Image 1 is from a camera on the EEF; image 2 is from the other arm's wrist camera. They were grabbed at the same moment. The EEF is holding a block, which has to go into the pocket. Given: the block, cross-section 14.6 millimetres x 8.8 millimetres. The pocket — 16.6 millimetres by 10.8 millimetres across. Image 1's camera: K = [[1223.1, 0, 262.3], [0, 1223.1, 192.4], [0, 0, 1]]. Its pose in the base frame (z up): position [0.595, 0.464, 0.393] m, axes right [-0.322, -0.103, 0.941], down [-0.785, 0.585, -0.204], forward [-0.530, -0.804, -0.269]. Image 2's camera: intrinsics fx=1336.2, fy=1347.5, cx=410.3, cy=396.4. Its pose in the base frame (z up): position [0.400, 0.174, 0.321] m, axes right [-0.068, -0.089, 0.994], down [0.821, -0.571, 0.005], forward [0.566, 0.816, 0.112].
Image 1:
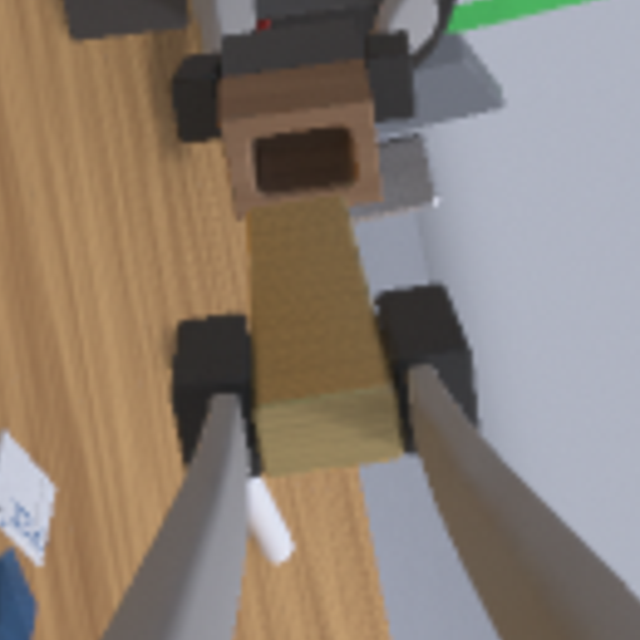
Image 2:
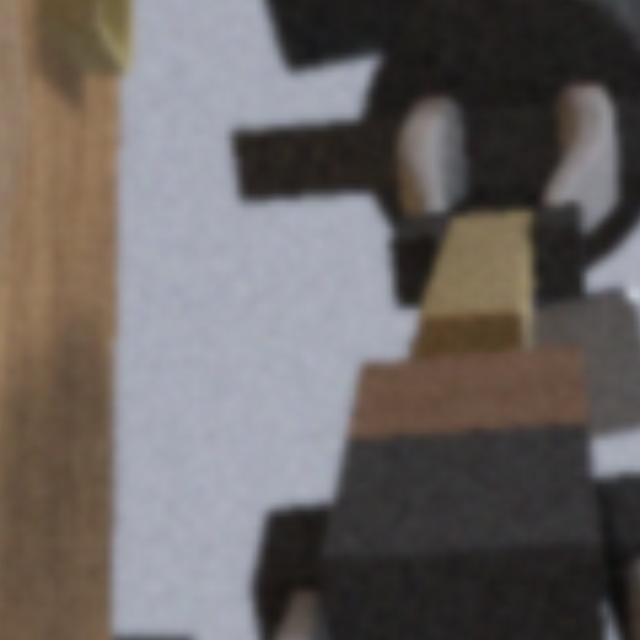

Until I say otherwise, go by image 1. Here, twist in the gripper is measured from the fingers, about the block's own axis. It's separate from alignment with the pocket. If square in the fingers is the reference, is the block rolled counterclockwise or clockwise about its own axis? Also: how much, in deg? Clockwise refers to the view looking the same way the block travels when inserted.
Counterclockwise, 0.3°
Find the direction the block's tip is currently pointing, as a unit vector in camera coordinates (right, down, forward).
[-0.03, -0.34, 0.94]
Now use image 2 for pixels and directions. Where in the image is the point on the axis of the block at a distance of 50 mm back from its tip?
x=490, y=248
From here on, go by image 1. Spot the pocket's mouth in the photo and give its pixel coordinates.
x=302, y=162
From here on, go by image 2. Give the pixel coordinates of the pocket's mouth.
x=476, y=425
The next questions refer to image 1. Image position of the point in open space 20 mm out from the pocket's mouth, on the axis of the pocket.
x=308, y=221
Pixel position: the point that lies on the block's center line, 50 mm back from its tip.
x=324, y=399
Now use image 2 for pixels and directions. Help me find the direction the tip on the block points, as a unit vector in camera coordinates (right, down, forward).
[-0.11, 0.36, -0.93]
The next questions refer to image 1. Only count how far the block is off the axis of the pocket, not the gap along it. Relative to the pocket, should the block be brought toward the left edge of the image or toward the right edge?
It should be brought toward the right edge.
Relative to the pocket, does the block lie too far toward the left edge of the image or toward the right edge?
It lies too far toward the left edge.
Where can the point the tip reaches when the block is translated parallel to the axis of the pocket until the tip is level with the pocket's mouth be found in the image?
x=293, y=151
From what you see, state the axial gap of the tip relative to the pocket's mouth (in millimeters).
25.5 mm
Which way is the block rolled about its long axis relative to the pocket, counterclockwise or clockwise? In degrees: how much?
Counterclockwise, 0.4°
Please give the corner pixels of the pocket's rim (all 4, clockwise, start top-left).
x=247, y=139, x=349, y=125, x=356, y=184, x=257, y=197
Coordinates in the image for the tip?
x=299, y=228
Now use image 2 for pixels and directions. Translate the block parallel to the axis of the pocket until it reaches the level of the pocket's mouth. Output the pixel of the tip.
x=467, y=442
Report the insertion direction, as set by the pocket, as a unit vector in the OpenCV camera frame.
[-0.06, 0.48, -0.88]
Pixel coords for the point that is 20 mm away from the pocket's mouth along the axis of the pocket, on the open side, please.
x=479, y=348
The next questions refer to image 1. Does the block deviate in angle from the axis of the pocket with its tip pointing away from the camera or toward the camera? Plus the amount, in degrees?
Away, 8.0°
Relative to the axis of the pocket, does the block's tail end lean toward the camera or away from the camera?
Toward
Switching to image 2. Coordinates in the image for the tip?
x=471, y=344
